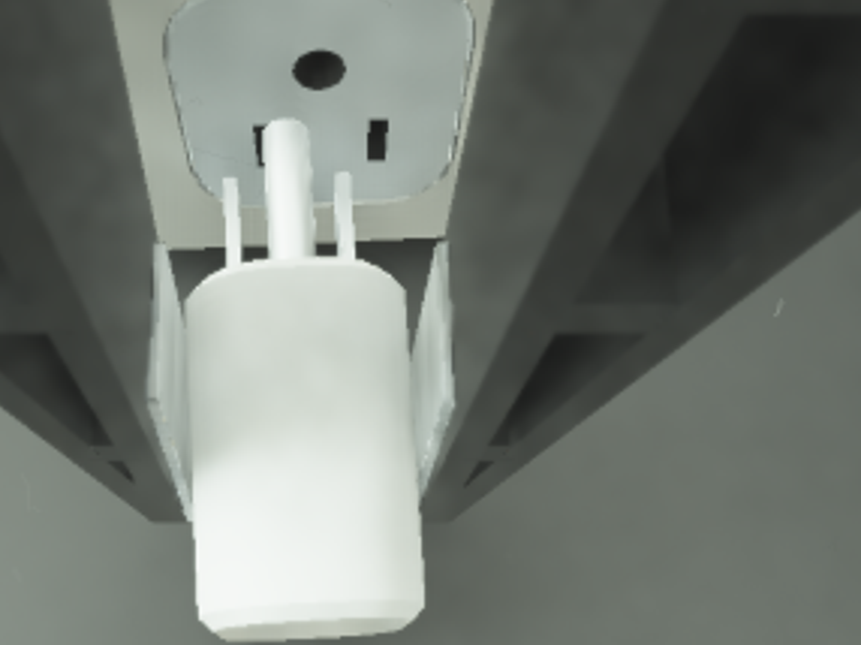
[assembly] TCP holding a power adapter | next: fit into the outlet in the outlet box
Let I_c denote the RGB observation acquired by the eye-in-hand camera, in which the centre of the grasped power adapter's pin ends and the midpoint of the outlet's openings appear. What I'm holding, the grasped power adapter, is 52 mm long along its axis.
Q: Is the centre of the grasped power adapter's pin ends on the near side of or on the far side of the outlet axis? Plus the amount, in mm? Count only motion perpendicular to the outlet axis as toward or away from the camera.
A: Far side, 2.6 mm

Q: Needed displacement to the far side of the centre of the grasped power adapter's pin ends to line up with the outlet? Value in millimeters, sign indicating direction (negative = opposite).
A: -2.6

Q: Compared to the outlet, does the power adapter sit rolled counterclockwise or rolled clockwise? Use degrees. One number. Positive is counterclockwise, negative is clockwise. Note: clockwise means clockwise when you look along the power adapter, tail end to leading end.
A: -2

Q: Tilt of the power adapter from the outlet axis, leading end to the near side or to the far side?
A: Near side

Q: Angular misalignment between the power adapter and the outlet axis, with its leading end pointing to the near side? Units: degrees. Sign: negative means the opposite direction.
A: 5

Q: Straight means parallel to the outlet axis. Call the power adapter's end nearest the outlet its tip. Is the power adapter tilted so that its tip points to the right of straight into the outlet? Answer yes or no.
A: no

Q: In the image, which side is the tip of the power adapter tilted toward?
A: Left

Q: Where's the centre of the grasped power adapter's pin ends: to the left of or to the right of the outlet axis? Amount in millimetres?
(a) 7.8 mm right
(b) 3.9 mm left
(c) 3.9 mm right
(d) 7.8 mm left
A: b

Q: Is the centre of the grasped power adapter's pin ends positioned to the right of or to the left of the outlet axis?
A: Left
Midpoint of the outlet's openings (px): (320, 111)
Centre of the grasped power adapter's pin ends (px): (286, 161)
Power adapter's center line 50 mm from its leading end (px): (311, 614)
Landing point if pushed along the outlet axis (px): (285, 129)
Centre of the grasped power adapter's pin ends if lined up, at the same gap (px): (321, 144)
